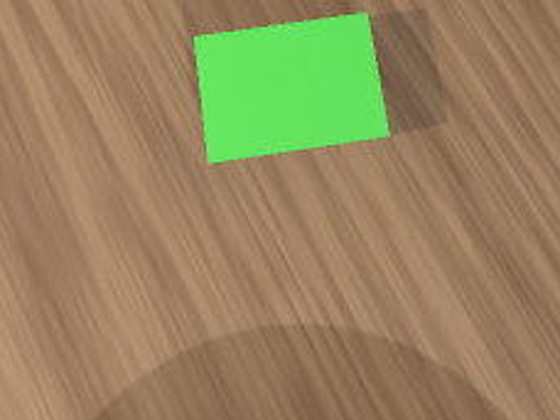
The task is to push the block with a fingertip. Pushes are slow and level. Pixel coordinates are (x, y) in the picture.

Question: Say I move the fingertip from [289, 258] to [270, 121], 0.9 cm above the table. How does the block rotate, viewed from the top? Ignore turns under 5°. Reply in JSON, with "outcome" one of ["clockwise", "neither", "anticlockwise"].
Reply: {"outcome": "clockwise"}
